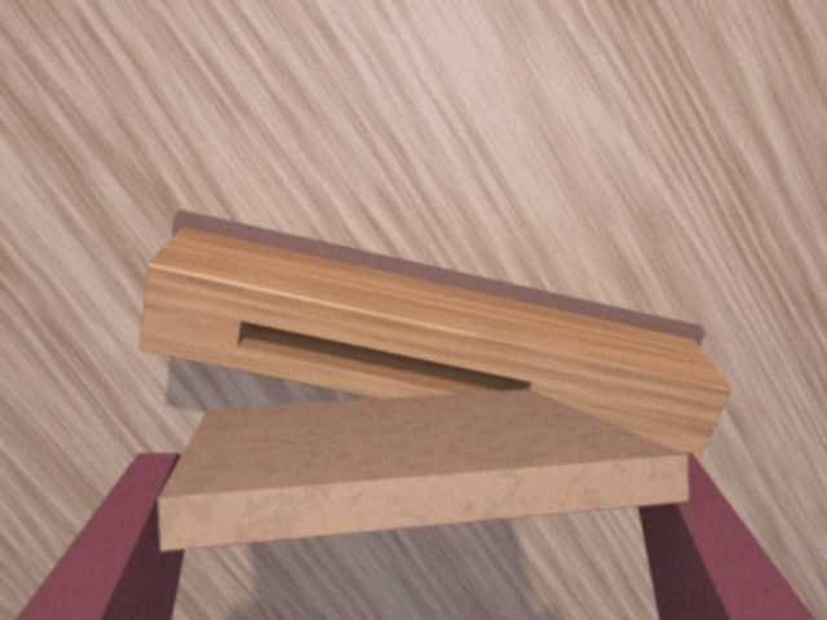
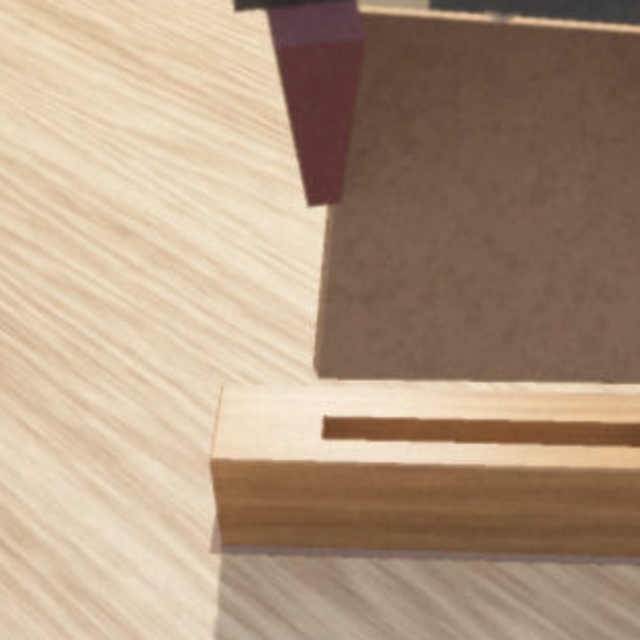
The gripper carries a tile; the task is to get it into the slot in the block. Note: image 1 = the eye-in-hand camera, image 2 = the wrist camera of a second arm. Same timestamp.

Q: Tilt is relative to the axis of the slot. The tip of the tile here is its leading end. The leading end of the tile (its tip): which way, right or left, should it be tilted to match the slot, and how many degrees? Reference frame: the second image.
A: Right, 4°
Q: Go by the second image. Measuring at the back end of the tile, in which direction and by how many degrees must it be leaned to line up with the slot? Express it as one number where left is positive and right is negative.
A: +4°
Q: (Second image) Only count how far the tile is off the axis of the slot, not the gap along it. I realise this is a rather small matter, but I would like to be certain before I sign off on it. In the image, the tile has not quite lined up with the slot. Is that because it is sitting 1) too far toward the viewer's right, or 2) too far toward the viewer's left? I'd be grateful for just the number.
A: 2
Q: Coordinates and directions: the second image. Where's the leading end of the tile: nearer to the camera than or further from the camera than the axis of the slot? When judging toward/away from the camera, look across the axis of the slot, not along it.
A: Nearer
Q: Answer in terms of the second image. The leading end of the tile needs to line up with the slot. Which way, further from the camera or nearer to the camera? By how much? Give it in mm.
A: 2.5 mm further
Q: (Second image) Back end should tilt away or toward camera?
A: toward
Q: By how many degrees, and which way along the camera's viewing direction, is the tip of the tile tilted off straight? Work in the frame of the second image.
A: 23° toward the camera
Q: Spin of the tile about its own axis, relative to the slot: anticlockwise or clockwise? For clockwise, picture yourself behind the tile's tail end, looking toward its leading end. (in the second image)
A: Anticlockwise
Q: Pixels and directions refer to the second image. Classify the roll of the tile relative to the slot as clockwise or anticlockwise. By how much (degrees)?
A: 13° anticlockwise
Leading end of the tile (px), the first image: (375, 413)
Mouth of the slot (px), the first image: (386, 364)
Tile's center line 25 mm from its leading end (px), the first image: (394, 439)
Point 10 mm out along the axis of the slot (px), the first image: (384, 387)
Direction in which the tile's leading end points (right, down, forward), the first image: [-0.18, -0.04, 0.98]
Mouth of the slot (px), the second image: (491, 431)
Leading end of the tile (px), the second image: (490, 376)
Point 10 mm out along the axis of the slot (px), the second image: (494, 394)
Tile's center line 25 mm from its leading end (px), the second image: (511, 241)
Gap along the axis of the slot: 17.0 mm
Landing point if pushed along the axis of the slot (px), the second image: (485, 440)
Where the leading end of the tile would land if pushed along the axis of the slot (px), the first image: (378, 373)
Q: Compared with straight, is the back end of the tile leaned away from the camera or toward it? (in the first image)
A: Toward the camera
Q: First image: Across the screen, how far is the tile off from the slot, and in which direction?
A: 1.4 mm to the left
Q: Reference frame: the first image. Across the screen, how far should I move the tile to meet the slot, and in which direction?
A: 1.4 mm to the right
